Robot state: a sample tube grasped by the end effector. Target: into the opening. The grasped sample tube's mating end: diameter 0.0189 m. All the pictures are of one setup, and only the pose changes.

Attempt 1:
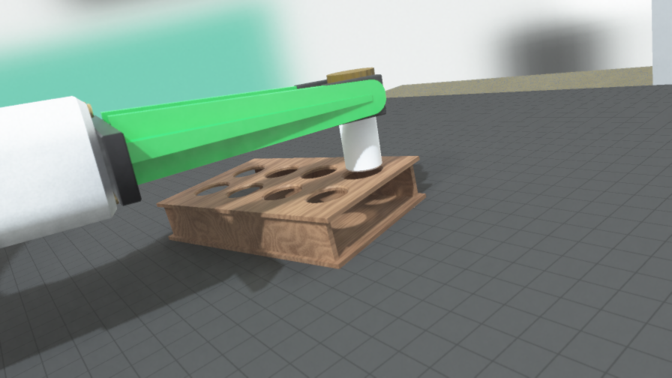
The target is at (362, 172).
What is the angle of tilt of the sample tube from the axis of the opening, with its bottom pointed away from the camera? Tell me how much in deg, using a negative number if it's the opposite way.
-0.8
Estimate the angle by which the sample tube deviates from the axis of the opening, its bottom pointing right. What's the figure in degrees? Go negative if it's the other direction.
-3.5
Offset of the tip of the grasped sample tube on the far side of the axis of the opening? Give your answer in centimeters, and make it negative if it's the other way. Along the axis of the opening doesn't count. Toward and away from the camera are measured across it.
0.1
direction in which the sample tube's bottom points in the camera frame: [0.16, 0.94, 0.29]

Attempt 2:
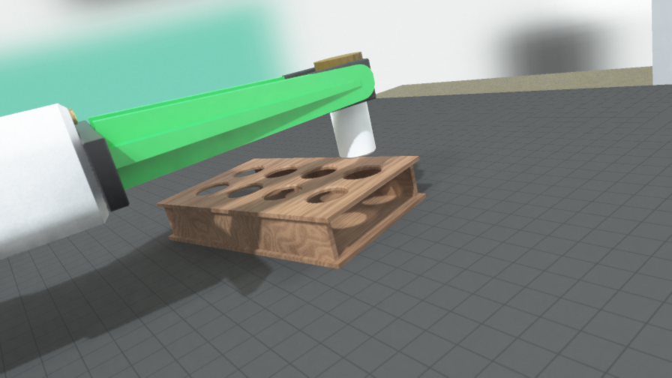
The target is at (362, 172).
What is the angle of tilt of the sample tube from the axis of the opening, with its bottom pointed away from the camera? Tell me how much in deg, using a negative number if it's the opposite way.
0.0
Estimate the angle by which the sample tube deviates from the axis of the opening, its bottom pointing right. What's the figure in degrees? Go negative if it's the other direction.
0.0
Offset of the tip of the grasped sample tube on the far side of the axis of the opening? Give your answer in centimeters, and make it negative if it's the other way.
0.0
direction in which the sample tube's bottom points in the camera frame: [0.22, 0.93, 0.30]

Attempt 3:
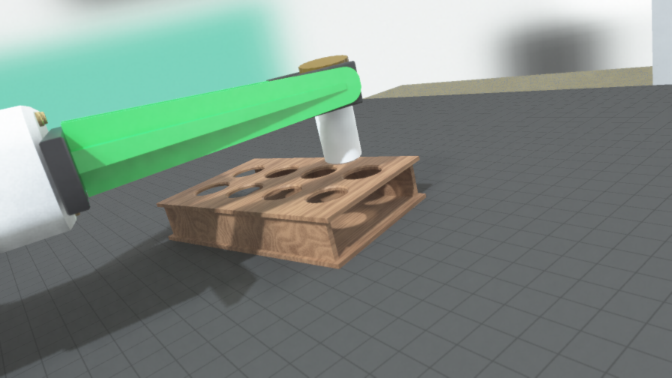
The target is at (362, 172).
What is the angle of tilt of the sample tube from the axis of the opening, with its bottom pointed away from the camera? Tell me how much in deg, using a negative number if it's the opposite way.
6.4
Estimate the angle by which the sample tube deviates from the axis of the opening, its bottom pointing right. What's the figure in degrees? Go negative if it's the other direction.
-0.6
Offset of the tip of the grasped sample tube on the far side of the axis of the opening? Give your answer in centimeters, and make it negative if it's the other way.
-0.3
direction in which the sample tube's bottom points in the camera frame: [0.20, 0.89, 0.41]

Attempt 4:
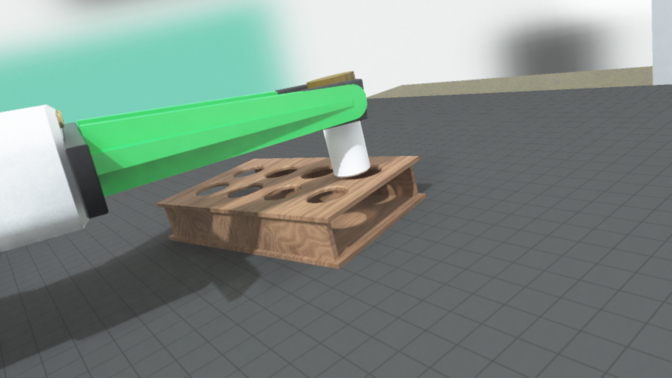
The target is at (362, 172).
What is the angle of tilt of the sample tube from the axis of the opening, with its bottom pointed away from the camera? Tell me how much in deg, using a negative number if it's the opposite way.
-1.8
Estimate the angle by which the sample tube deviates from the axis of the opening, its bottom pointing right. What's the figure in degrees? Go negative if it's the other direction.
0.9
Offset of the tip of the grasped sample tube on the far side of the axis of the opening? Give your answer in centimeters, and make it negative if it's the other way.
-0.3
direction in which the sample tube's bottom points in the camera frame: [0.23, 0.93, 0.27]

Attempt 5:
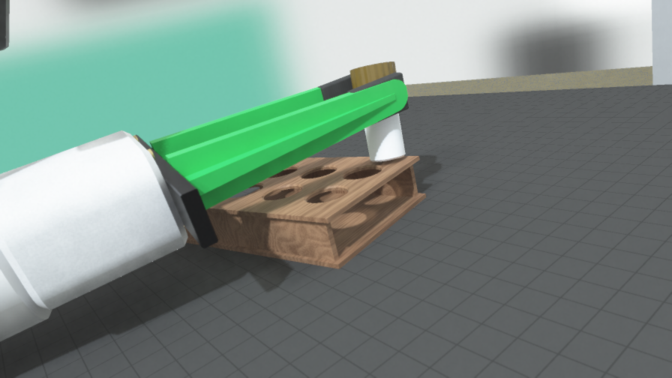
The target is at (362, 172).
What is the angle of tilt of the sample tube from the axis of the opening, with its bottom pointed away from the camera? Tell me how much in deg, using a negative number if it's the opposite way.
-9.2
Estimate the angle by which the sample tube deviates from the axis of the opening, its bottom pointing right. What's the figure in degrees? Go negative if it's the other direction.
-1.5
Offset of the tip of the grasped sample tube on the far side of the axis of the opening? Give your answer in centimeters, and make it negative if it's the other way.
1.0
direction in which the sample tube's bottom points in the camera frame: [0.19, 0.97, 0.15]

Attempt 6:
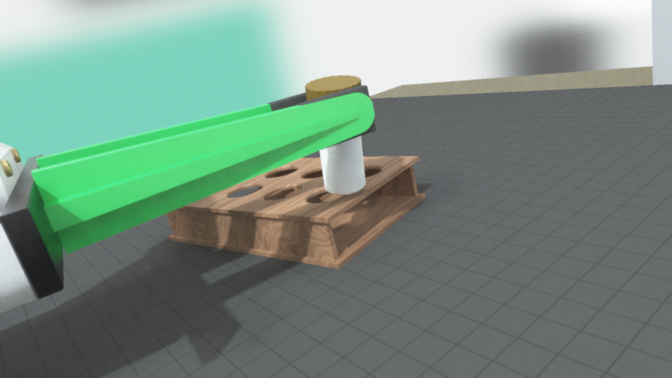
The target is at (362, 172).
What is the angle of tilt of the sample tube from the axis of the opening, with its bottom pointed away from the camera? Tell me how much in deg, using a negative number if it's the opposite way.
9.1
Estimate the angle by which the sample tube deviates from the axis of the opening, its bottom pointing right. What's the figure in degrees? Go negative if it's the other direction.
-5.5
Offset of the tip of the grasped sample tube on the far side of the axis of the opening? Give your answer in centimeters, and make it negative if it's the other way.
-2.7
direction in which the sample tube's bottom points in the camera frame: [0.12, 0.88, 0.45]

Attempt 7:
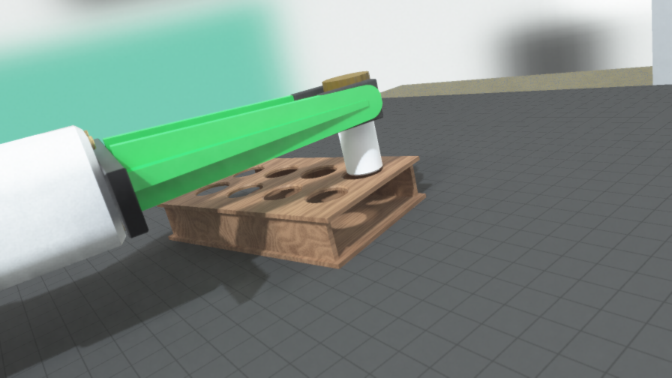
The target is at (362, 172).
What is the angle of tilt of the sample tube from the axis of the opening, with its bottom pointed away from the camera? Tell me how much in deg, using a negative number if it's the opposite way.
0.0
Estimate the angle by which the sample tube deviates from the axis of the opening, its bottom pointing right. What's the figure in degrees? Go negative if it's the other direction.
0.0
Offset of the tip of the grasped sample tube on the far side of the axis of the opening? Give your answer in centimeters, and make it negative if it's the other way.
0.2
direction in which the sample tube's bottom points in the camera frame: [0.22, 0.93, 0.30]

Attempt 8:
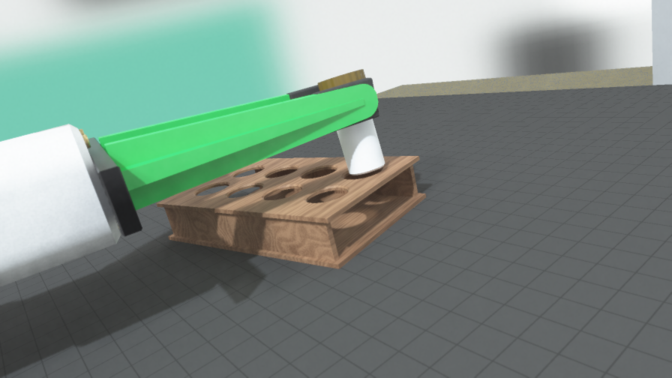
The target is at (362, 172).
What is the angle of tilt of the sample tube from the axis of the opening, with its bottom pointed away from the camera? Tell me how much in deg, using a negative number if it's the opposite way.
-6.9
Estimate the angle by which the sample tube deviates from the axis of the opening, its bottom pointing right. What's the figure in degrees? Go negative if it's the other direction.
4.3
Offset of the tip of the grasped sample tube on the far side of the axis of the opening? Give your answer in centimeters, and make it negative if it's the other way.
-0.3
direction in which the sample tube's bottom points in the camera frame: [0.29, 0.94, 0.18]
